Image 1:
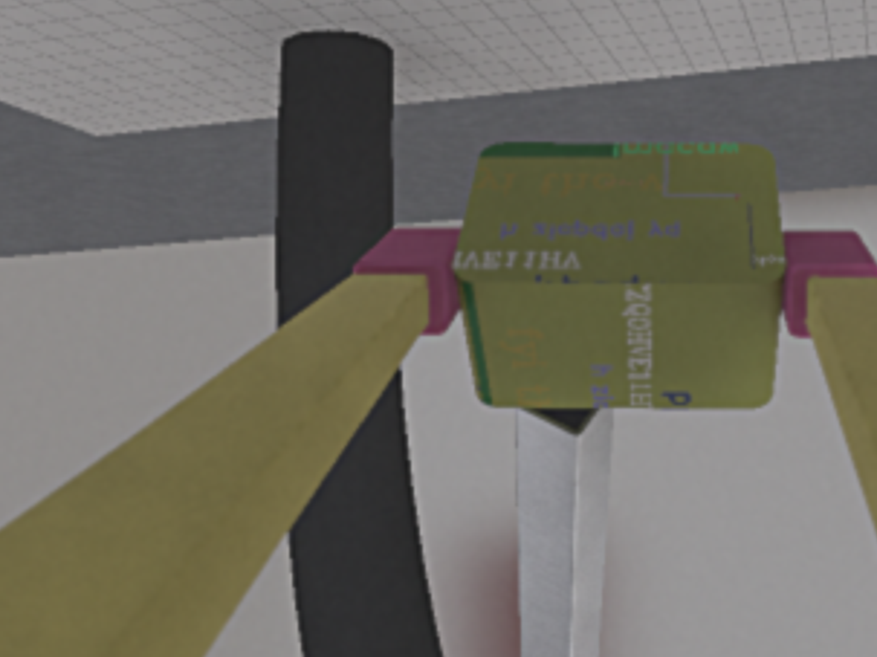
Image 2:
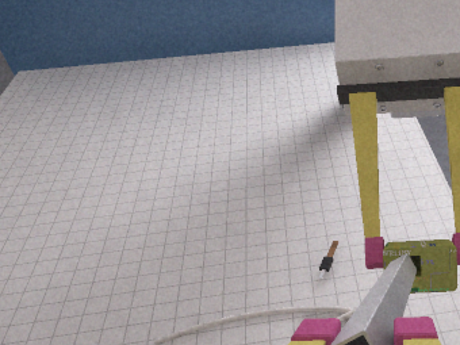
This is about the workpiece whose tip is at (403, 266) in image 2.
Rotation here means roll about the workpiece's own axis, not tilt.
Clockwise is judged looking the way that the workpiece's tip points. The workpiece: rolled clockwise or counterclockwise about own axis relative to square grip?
Counterclockwise

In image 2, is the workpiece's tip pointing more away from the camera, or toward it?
Away

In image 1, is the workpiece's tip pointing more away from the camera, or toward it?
Toward

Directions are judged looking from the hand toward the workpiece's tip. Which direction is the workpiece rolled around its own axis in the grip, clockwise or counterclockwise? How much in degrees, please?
Counterclockwise, 29°

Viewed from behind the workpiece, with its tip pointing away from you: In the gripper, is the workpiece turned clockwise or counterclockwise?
Counterclockwise
